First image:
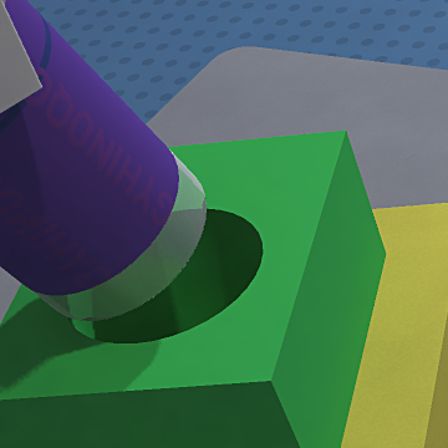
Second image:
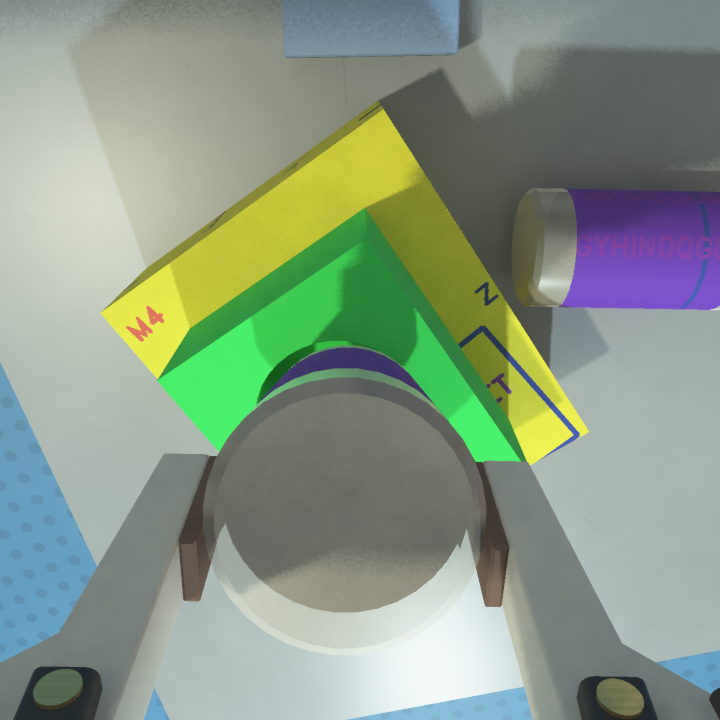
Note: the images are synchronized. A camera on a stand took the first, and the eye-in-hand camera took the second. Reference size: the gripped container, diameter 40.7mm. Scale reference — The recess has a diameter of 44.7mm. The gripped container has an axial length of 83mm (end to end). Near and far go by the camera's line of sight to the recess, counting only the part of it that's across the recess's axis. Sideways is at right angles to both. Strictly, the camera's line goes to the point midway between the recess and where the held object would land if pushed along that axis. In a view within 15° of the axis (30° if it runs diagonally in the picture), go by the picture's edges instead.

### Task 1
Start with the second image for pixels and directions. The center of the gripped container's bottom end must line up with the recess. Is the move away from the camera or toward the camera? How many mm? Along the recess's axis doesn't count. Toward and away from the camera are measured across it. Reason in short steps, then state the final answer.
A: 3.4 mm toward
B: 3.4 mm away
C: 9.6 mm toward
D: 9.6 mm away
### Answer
The second image: leading end at (347, 424), recess at (338, 418)
The first image: leading end at (129, 244), recess at (164, 272)
Let g be the gap along the axis, d the offset away from the second image's camera, and s the offset to the right in the second image
s ≈ 2.4 mm
In the second image it looks 1.4 mm out along the axis: 0.45 g + 0.89 d - 0.01 s = 1.4
In the first image it looks 8.6 mm out along the axis: 0.81 g + 0.22 d + 0.54 s = 8.6
Solving: g = 9.9 mm, d = -3.4 mm
So: B

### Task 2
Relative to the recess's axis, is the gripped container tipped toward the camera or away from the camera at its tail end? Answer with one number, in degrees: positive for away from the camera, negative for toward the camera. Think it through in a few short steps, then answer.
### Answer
Leading end at (347, 424)
50 mm back along its center line: (346, 469)
If it were straight, that would be at (344, 545)
The difference has a component of 69.0 px toward the camera
At about 4.5 px/mm, that's 69.0 / 4.5 = 15.3 mm
Its tail end leans asin(15.3 / 50) = 18° that way, so its leading end points away from the camera
So: -18
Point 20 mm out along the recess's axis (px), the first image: (130, 202)
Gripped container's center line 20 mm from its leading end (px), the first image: (70, 191)
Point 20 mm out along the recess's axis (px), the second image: (336, 455)
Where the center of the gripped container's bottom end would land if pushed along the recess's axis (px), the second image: (347, 407)
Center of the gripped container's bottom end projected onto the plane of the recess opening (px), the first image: (145, 277)
